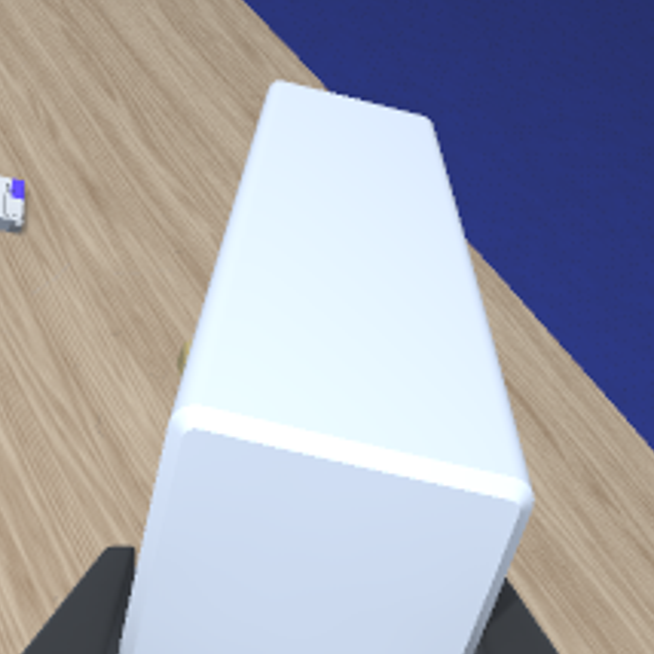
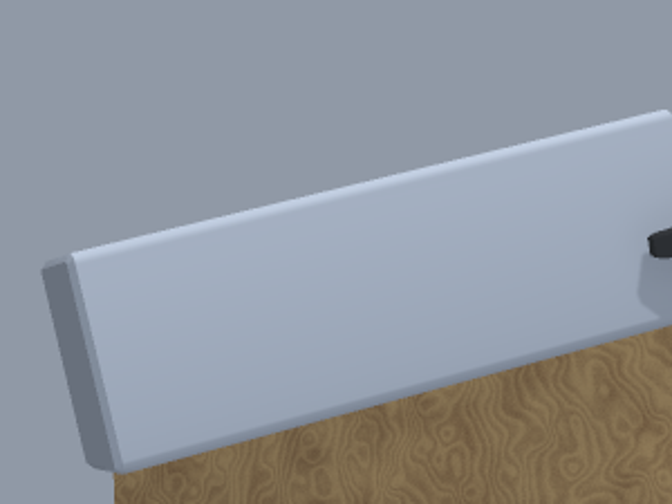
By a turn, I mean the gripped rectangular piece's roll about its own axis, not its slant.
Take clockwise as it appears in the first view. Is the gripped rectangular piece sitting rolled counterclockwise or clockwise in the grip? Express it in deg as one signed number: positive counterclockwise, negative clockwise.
-12
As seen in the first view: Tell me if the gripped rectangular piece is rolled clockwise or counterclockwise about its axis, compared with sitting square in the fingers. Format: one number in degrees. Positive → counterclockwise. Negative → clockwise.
-12
